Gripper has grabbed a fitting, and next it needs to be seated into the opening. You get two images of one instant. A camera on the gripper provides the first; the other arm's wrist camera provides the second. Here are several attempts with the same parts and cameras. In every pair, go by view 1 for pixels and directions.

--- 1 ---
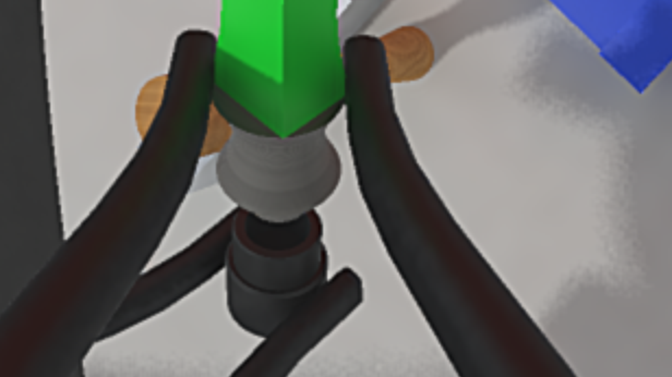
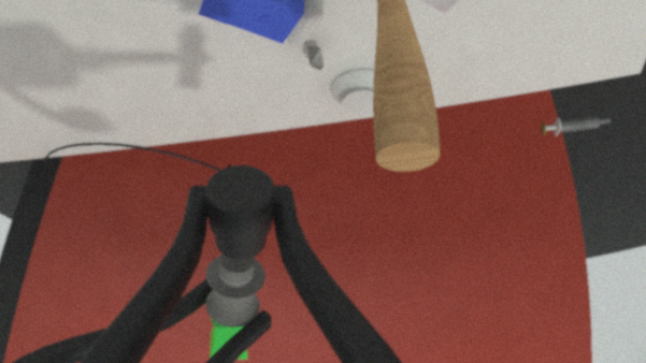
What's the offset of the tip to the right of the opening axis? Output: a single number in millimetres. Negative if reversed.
0
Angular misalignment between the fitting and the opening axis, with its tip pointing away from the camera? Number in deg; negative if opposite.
6
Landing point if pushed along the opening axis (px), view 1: (277, 232)

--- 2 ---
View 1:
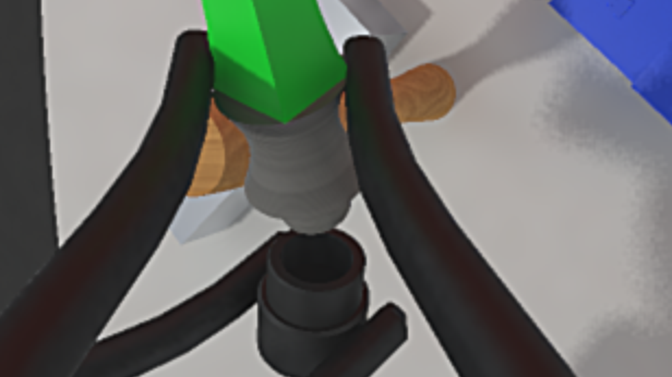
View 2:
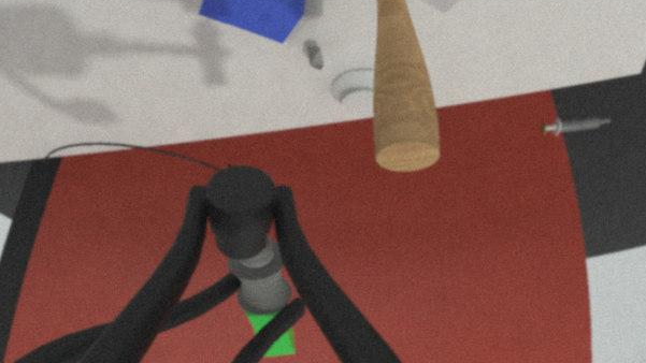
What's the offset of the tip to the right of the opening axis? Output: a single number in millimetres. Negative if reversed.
-1
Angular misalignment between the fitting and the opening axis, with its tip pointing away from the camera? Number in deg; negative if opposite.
1
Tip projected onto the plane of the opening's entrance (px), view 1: (315, 233)
